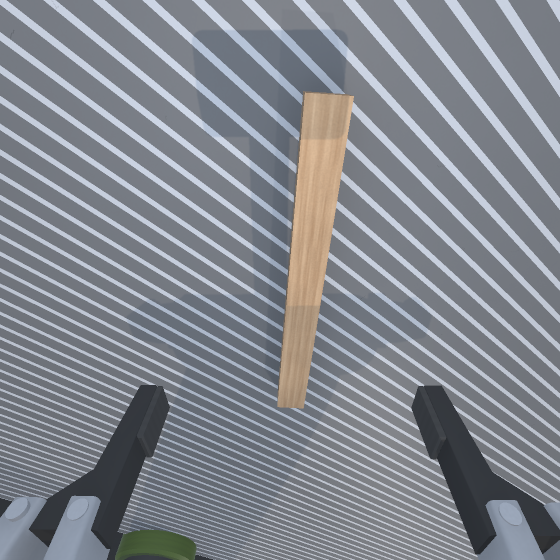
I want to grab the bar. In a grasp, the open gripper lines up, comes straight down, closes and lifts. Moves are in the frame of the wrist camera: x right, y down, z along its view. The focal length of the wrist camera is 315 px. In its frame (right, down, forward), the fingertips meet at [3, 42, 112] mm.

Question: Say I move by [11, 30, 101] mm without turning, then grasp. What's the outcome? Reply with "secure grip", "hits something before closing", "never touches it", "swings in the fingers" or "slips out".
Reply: secure grip

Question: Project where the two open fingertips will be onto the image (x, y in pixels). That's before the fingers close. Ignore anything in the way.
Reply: [236, 386] and [367, 386]

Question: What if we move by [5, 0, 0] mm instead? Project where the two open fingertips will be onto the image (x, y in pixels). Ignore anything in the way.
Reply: [181, 396] and [428, 396]

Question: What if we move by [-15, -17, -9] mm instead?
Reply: [112, 356] and [380, 356]

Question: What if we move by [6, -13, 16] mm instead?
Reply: [196, 350] and [412, 349]

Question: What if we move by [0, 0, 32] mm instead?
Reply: [192, 370] and [383, 370]

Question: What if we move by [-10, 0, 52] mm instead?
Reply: [184, 359] and [352, 359]

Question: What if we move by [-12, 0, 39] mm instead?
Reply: [171, 366] and [354, 366]

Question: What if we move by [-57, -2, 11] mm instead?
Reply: [32, 381] and [255, 381]
